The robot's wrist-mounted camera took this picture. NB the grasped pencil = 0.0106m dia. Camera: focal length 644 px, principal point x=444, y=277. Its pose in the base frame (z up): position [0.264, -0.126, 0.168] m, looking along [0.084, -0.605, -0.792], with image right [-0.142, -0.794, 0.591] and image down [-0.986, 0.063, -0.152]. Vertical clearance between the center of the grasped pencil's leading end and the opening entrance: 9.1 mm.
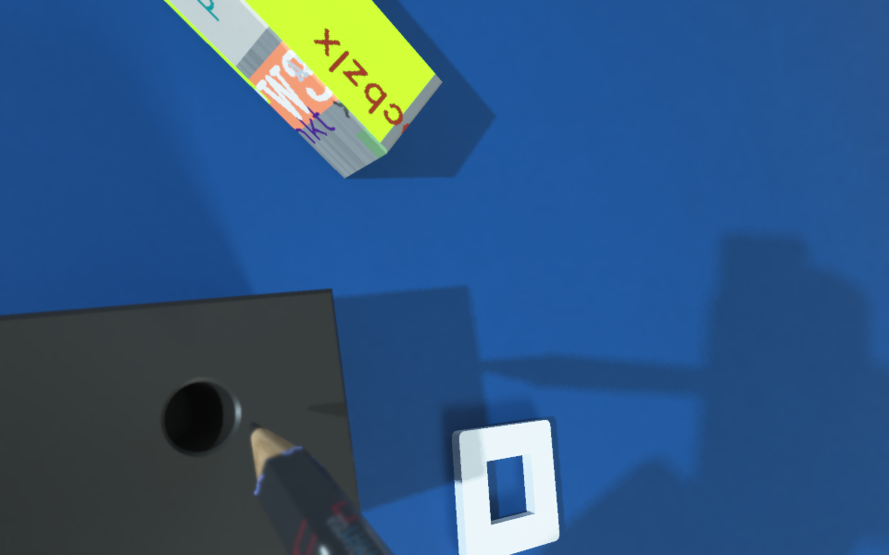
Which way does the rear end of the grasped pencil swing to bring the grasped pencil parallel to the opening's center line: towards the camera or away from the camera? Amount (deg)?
Away, 2°

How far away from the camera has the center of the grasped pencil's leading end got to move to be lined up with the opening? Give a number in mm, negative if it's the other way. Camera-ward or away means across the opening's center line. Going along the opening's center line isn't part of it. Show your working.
Leading end at x=252, y=425, opening at x=202, y=416
Gap along the axis ≈ 9.1 mm
Pushed straight in, it lands at x=235, y=423
Its miss has a component of 34.0 px away from the camera
Scale that way ≈ 5.33 px/mm
Offset = 34.0 / 5.33 = 6.4 mm
So: -6.4

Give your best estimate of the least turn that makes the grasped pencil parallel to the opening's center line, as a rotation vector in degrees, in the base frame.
[7, 19, 0]

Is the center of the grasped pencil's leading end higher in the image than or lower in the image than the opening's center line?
Lower

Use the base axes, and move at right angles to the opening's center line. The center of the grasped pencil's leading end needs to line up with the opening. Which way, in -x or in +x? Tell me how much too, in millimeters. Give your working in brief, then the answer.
Move down in the image ≈ -0.8 mm, along [-0.96, 0.26, 0.00]
Move away from the camera ≈ -6.4 mm, along [-0.26, -0.96, 0.00]
x: -0.8 × -0.96 + -6.4 × -0.26 = 2.4 mm
So: +x, 2.4 mm

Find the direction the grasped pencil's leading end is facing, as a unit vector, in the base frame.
[0.32, -0.12, -0.94]

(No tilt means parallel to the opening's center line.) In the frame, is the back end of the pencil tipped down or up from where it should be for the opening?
down
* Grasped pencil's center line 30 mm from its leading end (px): x=306, y=504
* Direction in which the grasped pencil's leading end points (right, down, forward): [-0.50, -0.18, 0.84]
